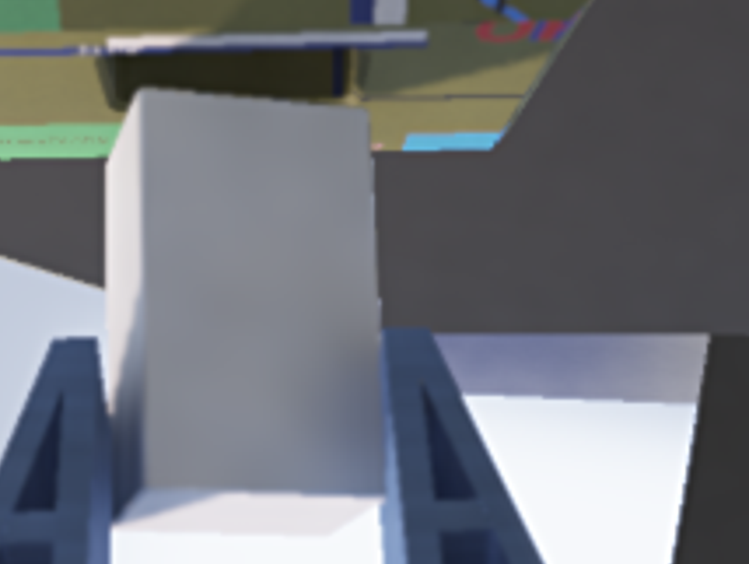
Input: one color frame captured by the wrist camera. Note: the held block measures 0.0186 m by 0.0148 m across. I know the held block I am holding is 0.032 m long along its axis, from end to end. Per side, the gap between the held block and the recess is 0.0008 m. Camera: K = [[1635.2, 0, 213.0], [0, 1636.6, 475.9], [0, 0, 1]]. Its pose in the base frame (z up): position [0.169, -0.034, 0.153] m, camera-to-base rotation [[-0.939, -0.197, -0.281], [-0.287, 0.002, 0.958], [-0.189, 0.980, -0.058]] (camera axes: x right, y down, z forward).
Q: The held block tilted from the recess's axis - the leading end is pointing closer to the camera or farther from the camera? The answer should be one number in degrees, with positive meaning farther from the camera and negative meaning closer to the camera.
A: 12
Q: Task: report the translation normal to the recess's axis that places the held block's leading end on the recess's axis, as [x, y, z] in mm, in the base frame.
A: [0.0, -0.1, 0.0]
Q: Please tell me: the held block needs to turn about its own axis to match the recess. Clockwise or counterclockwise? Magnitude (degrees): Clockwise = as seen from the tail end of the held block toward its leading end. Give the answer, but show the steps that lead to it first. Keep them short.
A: Across its leading end, its midline runs from (121, 127) to (342, 146)
Matched to the recess, that would run from (119, 141) to (348, 133)
So it's rolled about 15° clockwise
Answer: 15° counterclockwise
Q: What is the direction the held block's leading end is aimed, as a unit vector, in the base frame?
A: [0.15, 0.23, -0.96]
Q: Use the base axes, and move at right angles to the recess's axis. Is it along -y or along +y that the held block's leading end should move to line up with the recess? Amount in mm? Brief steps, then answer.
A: Move right ≈ 0.0 mm, along [-0.93, -0.30, -0.20]
Move farther from the camera ≈ 0.0 mm, along [-0.30, 0.95, -0.03]
y: 0.0 × -0.3 + 0.0 × 0.95 = 0.0 mm
Answer: 0.0 mm
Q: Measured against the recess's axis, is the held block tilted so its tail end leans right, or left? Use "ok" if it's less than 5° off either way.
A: ok
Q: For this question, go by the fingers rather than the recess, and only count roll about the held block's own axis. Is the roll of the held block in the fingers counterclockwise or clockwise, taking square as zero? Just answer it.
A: Clockwise
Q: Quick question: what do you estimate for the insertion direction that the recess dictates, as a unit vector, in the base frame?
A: [0.20, 0.04, -0.98]
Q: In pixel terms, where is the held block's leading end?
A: (233, 137)
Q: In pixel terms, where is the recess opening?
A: (233, 82)
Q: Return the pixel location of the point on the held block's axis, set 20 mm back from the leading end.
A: (240, 372)
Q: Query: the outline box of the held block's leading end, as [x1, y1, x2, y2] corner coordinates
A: [104, 84, 372, 183]
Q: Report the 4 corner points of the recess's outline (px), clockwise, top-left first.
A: (100, 55), (364, 50), (350, 106), (117, 111)
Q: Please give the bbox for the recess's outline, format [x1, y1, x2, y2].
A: [100, 50, 364, 111]
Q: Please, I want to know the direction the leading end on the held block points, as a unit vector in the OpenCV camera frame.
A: [-0.02, -0.97, 0.24]
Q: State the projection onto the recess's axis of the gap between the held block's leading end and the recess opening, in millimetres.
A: 4.5
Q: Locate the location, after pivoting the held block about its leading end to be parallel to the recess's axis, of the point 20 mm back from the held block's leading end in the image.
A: (237, 382)
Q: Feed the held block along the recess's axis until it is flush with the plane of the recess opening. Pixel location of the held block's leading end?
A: (232, 82)
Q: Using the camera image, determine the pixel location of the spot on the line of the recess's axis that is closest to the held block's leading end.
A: (234, 137)
